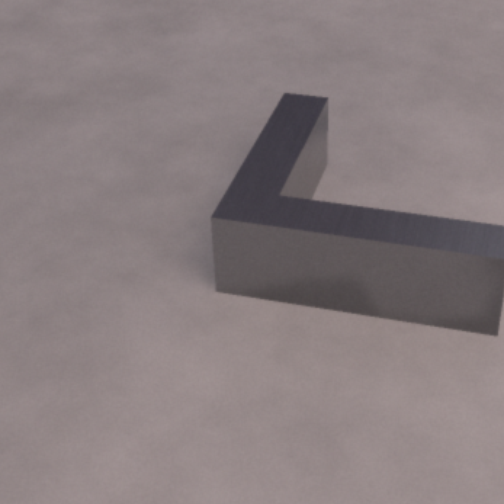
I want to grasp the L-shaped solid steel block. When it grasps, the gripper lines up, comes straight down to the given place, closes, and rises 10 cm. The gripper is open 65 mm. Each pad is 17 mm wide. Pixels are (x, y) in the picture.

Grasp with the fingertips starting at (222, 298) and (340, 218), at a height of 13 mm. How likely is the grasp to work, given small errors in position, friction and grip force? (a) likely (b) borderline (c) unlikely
b
